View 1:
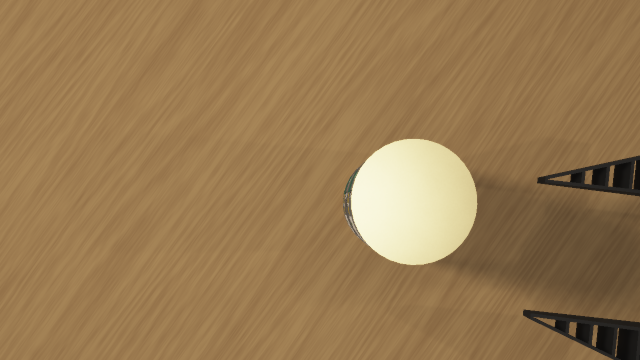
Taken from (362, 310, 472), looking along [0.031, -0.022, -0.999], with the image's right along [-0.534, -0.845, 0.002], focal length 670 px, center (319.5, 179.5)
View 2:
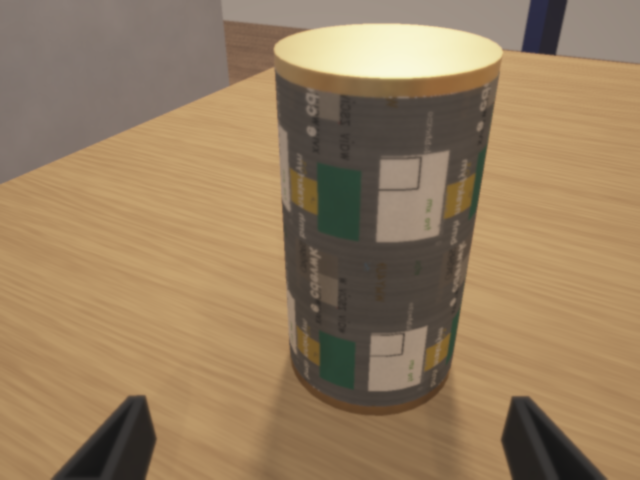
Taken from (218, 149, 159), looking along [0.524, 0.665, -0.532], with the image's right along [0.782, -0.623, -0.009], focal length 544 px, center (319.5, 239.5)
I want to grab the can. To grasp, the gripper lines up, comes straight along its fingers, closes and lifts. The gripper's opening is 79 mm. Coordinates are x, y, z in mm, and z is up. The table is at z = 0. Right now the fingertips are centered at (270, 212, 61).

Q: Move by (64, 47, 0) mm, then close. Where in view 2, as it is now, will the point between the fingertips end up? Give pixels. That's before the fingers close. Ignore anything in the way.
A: (384, 235)

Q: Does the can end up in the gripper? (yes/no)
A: yes

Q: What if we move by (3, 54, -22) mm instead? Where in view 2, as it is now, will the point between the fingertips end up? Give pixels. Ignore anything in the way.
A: (228, 351)

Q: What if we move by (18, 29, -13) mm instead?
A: (312, 355)

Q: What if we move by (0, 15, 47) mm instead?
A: (278, 209)

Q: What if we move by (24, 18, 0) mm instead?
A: (355, 330)
